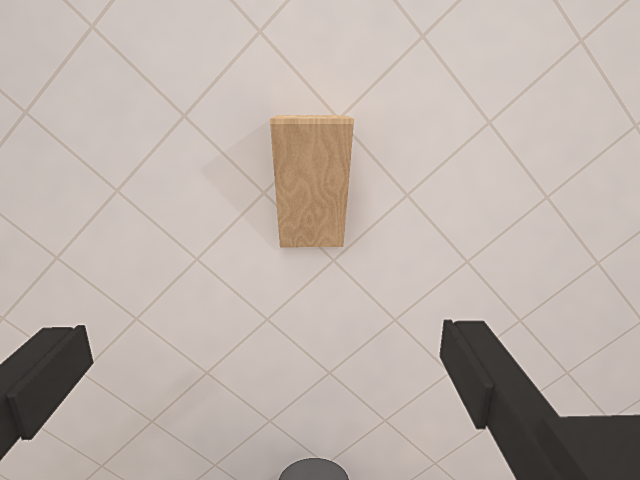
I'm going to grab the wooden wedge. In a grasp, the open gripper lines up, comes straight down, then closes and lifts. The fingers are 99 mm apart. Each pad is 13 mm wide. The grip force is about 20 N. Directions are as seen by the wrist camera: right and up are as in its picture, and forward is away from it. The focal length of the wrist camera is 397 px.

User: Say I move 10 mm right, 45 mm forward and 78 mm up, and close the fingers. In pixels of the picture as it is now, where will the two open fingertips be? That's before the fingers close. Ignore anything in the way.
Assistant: (181, 114) and (431, 113)

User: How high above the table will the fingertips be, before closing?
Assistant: 19 mm

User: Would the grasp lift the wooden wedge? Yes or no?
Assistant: Yes
